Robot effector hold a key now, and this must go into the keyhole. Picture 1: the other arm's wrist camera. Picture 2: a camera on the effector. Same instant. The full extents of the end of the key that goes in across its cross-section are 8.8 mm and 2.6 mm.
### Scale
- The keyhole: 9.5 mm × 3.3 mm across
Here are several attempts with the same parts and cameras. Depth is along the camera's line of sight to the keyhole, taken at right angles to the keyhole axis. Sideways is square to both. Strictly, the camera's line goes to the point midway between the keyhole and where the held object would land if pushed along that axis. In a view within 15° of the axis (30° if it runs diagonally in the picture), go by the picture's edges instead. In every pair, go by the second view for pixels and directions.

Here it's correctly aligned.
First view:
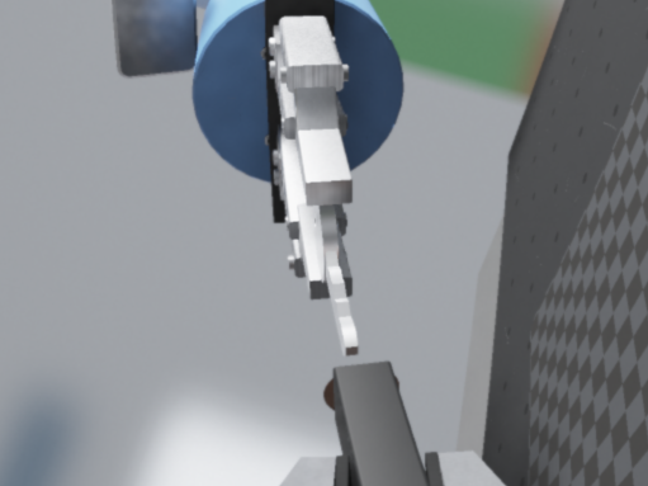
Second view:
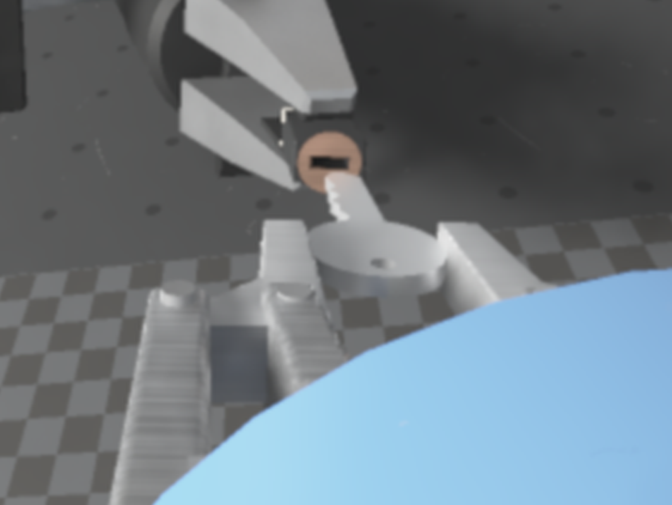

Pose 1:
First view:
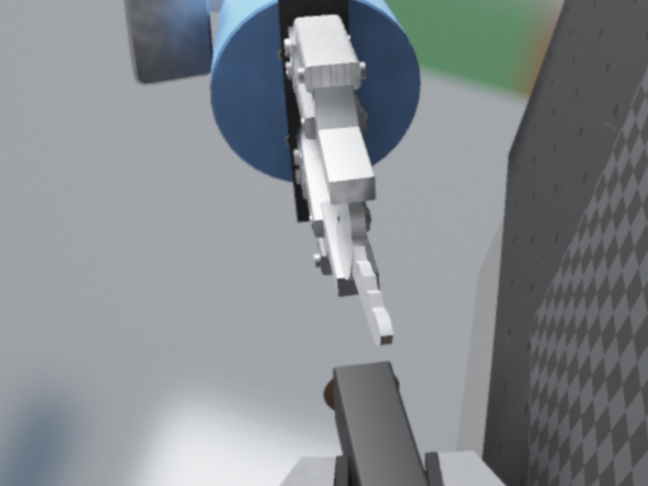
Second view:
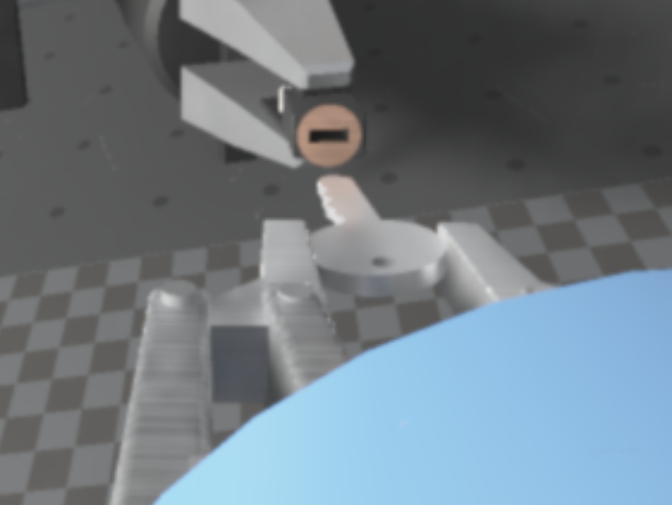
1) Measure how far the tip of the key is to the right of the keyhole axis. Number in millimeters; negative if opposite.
-4.6
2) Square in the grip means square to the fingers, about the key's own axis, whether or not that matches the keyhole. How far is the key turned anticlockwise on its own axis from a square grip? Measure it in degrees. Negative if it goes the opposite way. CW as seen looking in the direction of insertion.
6.1
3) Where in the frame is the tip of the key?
[328, 181]
